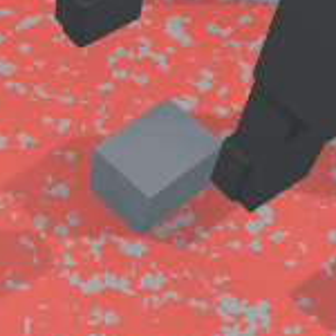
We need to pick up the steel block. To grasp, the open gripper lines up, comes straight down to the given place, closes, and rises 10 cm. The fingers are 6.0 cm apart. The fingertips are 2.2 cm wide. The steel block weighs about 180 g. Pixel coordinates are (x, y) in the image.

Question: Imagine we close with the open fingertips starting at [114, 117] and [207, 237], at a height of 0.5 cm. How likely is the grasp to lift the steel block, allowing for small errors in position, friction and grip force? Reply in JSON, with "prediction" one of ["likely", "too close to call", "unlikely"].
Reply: {"prediction": "likely"}
